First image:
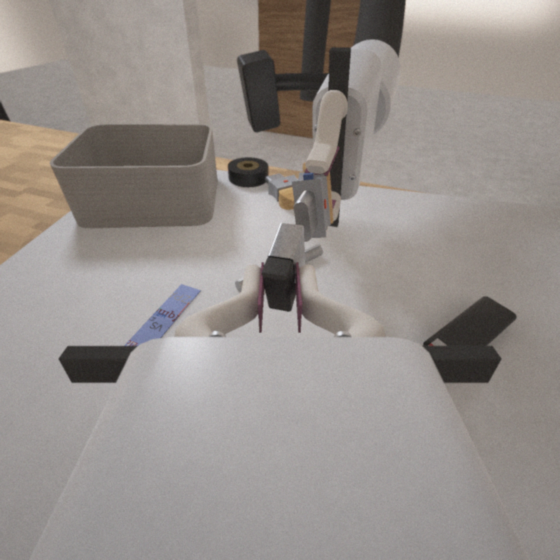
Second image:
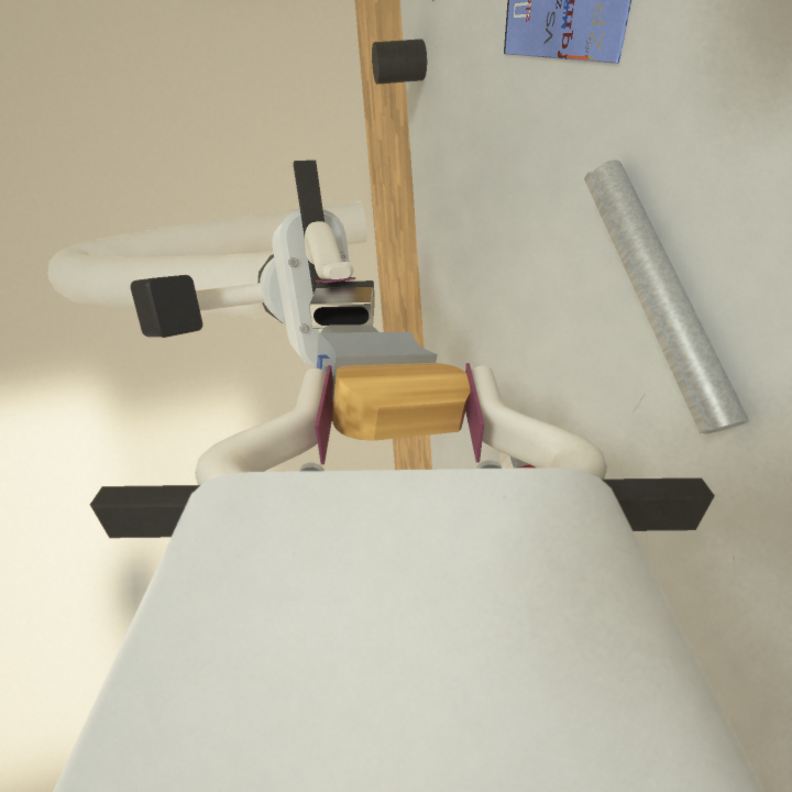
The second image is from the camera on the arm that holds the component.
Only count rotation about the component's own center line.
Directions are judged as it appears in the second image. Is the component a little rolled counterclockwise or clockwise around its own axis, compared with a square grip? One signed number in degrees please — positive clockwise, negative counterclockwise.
10

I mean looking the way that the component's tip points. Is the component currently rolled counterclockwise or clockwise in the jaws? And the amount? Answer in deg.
10° clockwise

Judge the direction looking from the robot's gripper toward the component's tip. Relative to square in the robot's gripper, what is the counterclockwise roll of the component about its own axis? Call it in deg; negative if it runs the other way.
-10

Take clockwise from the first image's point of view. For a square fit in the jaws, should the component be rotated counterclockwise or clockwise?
Clockwise
